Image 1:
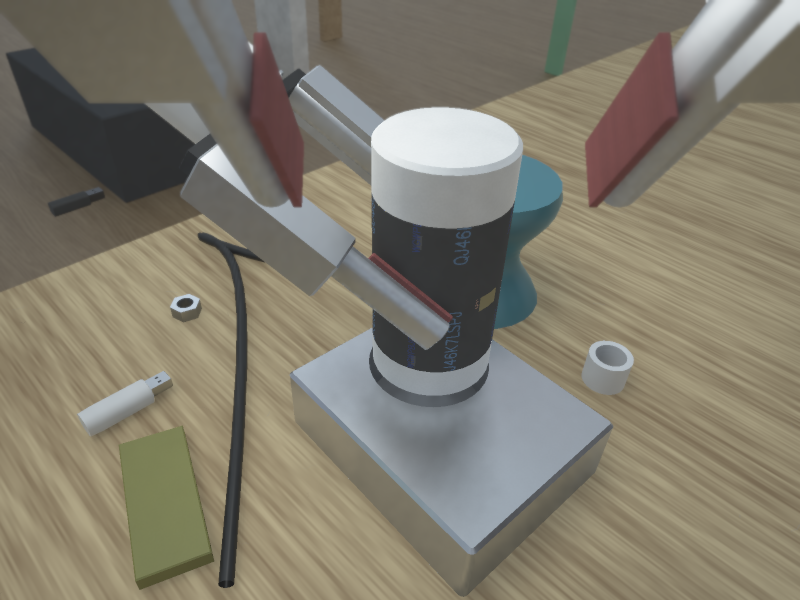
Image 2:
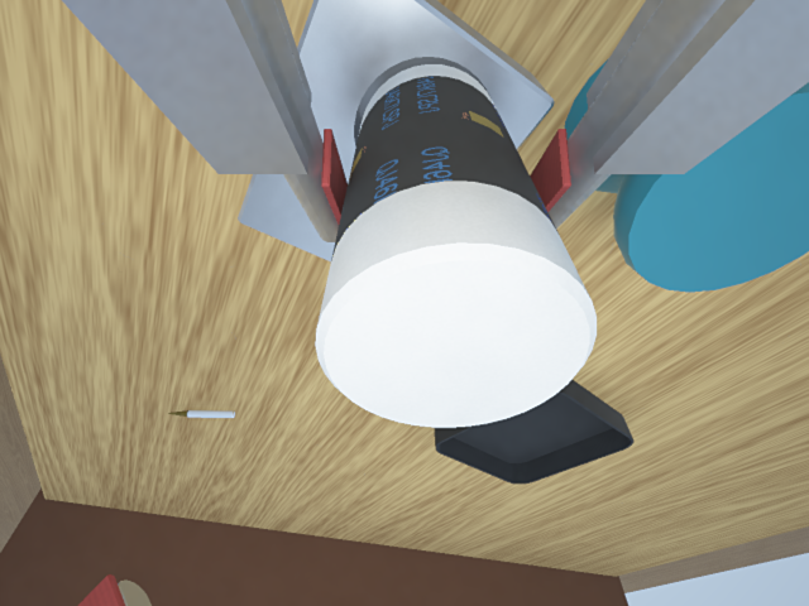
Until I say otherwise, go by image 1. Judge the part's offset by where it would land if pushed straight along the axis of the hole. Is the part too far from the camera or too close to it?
Too far from the camera, by 1.6 mm.
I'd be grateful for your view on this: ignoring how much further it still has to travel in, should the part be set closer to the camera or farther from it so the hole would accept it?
closer
